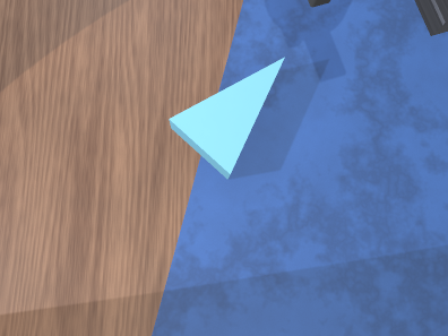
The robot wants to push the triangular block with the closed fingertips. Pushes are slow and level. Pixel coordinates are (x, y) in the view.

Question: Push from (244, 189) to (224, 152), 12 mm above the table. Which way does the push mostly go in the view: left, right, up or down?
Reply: up

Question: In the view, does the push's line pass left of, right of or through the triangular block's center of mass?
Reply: Left of it

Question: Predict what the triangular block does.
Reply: It slides, and turns clockwise by about 25° (seen from above).
